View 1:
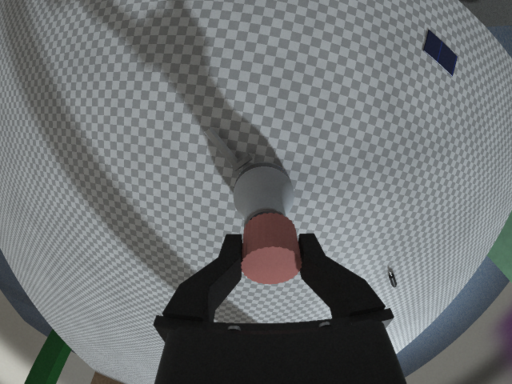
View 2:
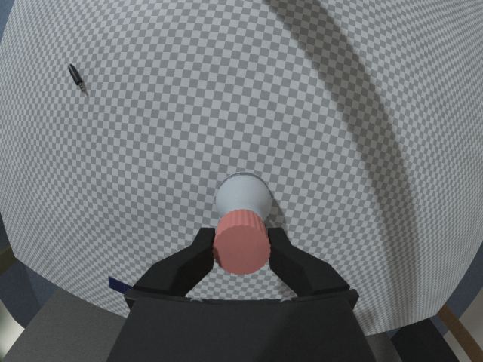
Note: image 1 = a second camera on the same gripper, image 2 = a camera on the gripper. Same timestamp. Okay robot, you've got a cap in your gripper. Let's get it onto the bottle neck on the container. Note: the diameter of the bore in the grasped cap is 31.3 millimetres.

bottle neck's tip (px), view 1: [265, 226]
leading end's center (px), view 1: [269, 233]
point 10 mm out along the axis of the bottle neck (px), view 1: [266, 235]
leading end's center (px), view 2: [241, 231]
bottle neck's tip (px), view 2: [244, 226]
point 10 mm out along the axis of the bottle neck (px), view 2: [244, 233]
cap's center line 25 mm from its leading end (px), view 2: [241, 248]
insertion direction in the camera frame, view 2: [0.00, -0.29, 0.96]
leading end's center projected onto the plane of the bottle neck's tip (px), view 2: [241, 226]
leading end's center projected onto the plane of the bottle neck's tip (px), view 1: [269, 227]

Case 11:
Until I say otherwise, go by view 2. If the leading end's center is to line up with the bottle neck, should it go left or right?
right

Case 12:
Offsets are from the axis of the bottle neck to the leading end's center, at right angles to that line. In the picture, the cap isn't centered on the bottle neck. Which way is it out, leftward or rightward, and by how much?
Leftward, 2.3 mm

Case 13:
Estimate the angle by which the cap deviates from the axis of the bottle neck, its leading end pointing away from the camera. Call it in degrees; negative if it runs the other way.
+6.3

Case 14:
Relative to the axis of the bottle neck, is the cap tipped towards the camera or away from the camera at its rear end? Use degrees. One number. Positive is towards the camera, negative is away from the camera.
+6.3

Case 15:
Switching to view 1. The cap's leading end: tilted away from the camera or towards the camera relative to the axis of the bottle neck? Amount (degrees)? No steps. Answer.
towards, 6.3°

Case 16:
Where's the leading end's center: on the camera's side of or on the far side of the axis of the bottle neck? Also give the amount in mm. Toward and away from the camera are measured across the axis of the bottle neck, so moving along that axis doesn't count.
far side, 0.3 mm

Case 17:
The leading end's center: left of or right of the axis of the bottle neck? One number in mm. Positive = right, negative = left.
+2.3

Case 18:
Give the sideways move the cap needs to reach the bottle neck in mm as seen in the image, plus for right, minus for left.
-2.3 mm
